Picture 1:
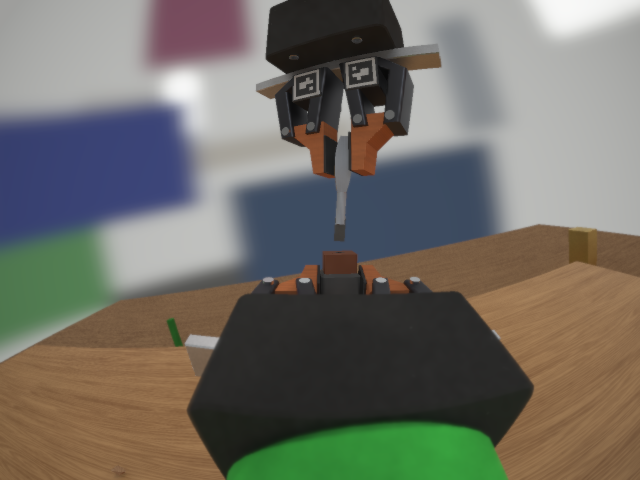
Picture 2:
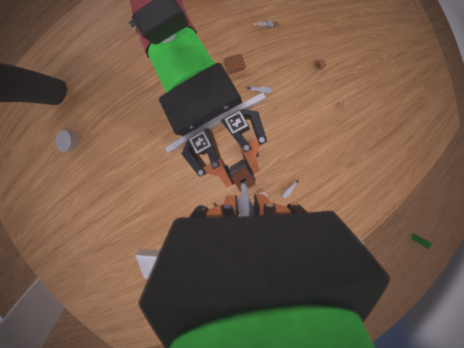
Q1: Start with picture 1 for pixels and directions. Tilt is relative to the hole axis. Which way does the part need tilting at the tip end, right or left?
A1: Right
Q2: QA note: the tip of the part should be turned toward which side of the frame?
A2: Right
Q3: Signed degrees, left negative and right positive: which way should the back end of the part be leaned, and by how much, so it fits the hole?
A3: -4°
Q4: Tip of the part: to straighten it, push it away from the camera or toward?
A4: Away
